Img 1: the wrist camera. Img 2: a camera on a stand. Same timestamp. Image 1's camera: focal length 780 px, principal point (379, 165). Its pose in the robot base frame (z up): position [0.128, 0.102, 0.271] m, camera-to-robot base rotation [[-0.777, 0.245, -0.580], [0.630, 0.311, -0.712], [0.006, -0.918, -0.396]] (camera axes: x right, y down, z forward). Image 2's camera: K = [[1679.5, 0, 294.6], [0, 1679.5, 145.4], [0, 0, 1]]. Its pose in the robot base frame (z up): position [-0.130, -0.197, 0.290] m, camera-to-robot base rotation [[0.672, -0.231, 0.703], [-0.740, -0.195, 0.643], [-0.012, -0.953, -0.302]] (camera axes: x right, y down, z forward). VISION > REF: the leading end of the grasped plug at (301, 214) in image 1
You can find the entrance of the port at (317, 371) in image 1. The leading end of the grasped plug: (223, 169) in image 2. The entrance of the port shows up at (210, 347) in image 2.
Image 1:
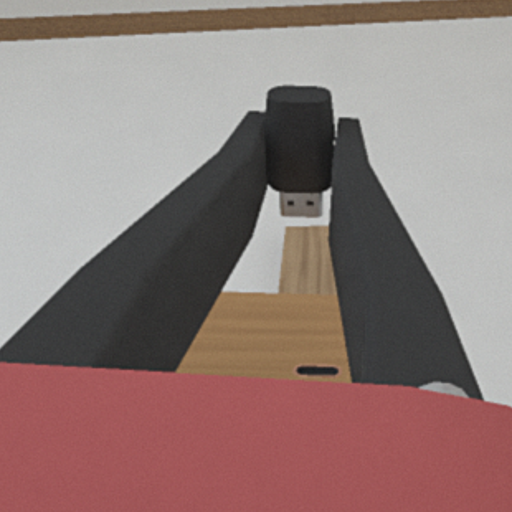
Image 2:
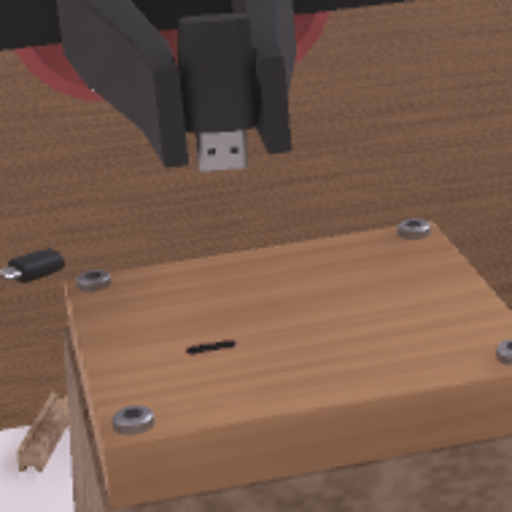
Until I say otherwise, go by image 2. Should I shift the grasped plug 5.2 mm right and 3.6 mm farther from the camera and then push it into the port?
No. That move goes the wrong way. Swing the grasped plug's tail end 2.3° left and 5.5° closer to the camera, pivoting on its tip. Twist it 3.3° counterclockwise, as seen from its tail end. Move the grasped plug 5.2 mm left and 3.6 mm farther from the camera. Then guide it straight in.
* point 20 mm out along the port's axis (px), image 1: (322, 287)
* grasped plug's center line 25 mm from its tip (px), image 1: (299, 94)
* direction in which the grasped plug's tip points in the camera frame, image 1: [-0.03, 0.88, 0.48]
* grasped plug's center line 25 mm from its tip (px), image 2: (214, 18)
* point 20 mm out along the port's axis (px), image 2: (199, 240)
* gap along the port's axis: 33.4 mm
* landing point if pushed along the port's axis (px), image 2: (242, 353)
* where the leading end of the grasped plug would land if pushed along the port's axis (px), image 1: (295, 357)
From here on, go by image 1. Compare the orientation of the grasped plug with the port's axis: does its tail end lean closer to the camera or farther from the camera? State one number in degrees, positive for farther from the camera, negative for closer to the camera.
-5.2
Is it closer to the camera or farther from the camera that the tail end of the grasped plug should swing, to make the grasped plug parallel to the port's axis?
farther
